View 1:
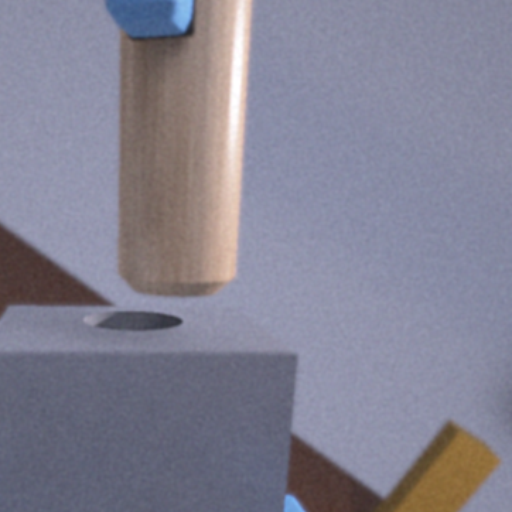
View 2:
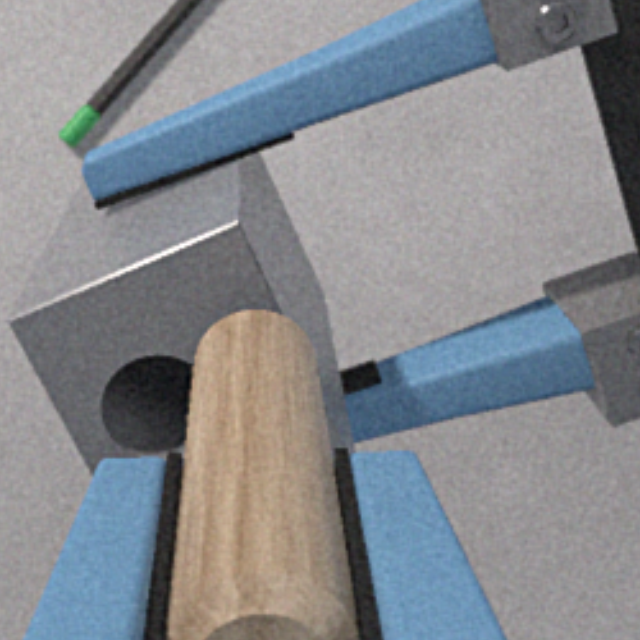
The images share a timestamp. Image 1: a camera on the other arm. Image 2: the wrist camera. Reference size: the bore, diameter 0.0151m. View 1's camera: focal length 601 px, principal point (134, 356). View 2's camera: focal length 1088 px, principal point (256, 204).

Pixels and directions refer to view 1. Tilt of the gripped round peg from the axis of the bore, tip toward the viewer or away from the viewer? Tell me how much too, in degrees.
0°
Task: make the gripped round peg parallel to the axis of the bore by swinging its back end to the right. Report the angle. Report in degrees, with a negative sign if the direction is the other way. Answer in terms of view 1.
0
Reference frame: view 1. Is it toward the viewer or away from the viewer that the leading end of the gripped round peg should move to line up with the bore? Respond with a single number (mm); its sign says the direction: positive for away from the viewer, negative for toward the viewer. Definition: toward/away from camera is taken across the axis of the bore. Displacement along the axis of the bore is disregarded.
+14.6
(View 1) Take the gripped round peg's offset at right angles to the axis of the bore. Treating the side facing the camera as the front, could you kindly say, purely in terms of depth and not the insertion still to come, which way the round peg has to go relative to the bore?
Toward the back
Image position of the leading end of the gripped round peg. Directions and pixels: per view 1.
(175, 290)
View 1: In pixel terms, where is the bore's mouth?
(133, 320)
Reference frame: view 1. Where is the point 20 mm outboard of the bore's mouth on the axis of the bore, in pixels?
(135, 182)
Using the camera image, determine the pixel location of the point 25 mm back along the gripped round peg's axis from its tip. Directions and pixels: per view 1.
(182, 73)
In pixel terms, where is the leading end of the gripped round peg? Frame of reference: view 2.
(255, 359)
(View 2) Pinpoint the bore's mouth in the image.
(159, 409)
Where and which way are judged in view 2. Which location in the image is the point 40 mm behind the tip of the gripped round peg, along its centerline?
(260, 557)
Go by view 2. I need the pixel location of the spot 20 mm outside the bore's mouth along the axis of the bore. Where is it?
(146, 492)
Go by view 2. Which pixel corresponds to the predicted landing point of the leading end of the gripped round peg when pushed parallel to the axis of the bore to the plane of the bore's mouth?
(254, 337)
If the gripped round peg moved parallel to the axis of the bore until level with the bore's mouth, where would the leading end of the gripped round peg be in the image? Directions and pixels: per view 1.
(173, 343)
